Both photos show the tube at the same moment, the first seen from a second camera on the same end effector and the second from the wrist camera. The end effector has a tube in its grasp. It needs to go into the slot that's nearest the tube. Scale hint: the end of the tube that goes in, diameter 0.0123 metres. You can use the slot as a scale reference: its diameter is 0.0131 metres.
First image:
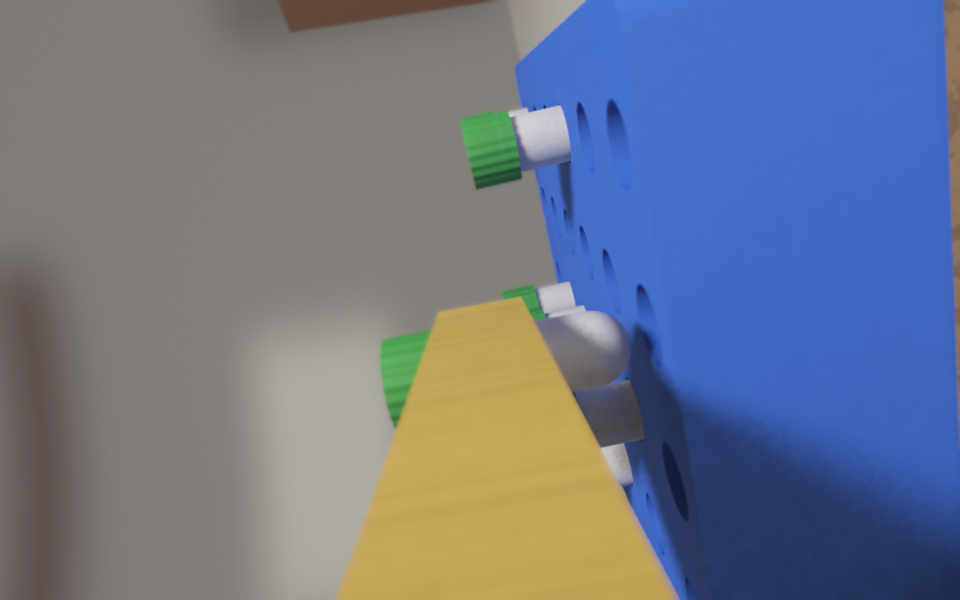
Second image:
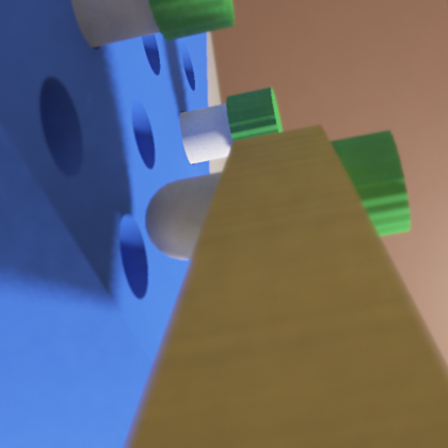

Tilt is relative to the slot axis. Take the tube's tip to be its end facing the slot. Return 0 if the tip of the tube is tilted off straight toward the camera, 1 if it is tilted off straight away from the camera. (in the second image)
0
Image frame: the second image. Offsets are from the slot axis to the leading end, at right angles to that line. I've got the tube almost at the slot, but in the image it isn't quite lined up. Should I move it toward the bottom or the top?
bottom
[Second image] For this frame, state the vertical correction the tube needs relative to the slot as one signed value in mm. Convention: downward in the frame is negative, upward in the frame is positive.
-4.1 mm
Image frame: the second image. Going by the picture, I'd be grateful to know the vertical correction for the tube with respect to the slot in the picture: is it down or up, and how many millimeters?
Down, 4.1 mm
